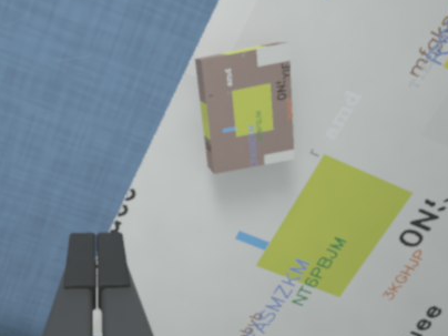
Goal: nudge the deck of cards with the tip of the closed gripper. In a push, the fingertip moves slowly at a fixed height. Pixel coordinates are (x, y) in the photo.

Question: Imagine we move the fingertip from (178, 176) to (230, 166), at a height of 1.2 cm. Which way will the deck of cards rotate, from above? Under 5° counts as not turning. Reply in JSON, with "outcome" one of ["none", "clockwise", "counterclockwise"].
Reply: {"outcome": "counterclockwise"}
